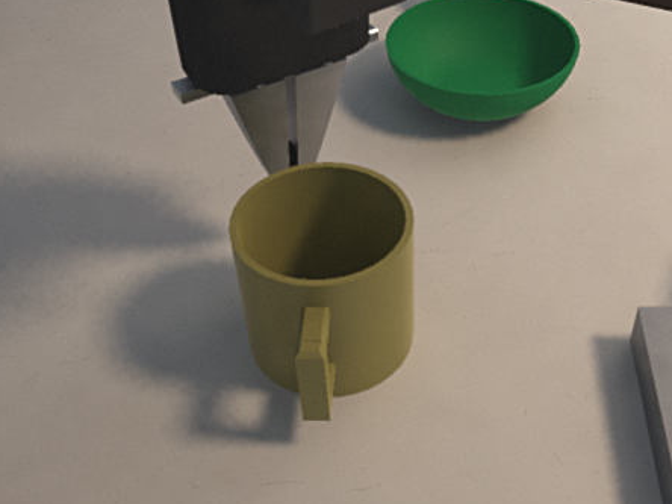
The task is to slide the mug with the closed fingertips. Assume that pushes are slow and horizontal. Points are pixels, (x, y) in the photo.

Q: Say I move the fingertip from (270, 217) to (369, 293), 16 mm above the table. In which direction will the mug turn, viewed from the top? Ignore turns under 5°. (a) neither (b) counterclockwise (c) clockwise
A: c
